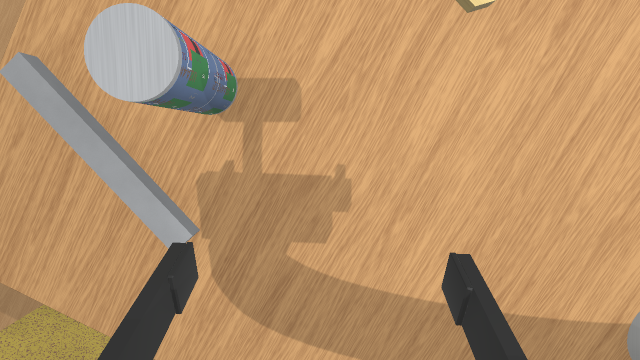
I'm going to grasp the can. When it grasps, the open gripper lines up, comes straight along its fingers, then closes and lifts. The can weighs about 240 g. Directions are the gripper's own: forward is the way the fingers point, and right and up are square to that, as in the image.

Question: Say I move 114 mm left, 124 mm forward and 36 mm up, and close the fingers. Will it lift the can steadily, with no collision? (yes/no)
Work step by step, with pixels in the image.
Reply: Open fingertips: (72, 73) and (211, 78)
Their height above the table: 114 mm
Way in: clear.
The fingers overlap it by 24 mm from their tips.
Width at the pads: 52 mm
Once gripped, the pads press on it about 5° from head-on.
Weight: about 240 g
Center of mass: (180, 73)
The pads can hold that.
Answer: yes

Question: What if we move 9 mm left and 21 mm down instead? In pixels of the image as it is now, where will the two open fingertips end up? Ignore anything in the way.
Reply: (178, 303) and (408, 313)

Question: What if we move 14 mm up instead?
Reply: (190, 225) and (453, 236)

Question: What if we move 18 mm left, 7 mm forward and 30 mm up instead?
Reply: (134, 169) and (399, 179)

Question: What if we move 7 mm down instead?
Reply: (198, 274) and (441, 284)
